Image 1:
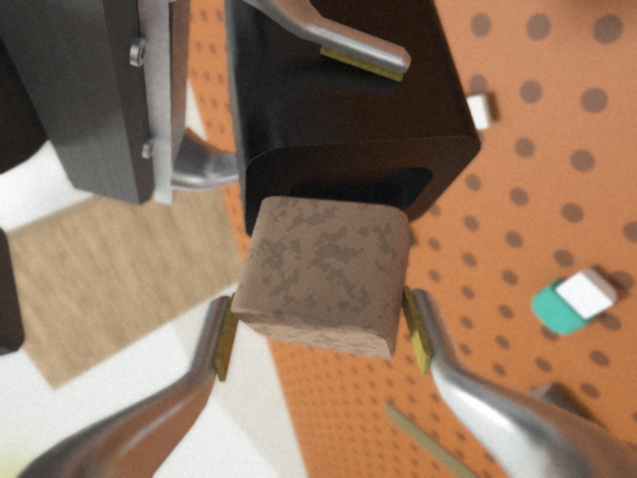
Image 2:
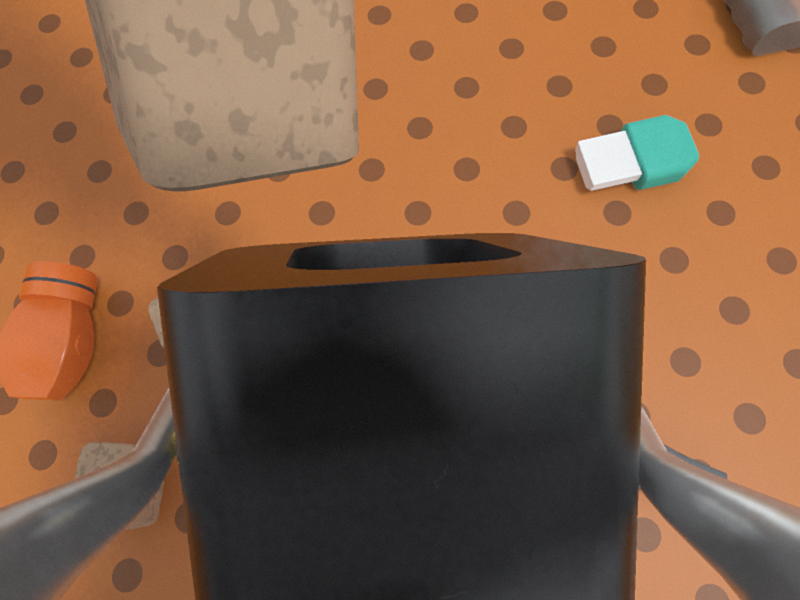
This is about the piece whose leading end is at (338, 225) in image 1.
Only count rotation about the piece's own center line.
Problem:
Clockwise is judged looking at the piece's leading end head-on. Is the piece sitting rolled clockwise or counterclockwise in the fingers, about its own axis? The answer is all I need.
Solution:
clockwise
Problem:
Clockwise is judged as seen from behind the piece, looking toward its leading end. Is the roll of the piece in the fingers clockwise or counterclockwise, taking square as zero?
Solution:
counterclockwise
